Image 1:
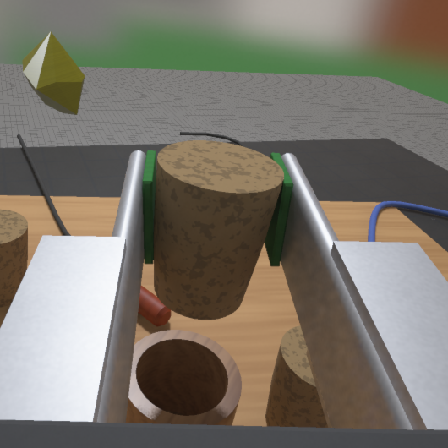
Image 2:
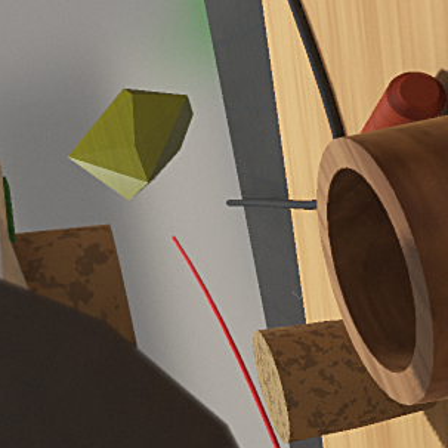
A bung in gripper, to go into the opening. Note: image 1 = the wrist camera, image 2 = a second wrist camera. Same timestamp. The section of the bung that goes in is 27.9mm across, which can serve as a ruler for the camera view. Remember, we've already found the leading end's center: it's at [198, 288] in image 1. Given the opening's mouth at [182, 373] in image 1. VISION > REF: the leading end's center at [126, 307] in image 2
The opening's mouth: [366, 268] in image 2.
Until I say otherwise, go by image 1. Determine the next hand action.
Move the bung 1.2 mm towards the camera. Then guide it straight in.
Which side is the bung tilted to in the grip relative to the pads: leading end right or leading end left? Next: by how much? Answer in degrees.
left, 6 degrees
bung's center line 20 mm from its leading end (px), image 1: [209, 225]
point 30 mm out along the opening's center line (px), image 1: [195, 298]
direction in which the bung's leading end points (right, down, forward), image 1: [-0.11, 0.87, 0.47]
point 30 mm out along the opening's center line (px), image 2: [147, 310]
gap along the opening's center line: 32.7 mm
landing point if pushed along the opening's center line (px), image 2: [362, 262]
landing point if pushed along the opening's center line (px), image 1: [183, 371]
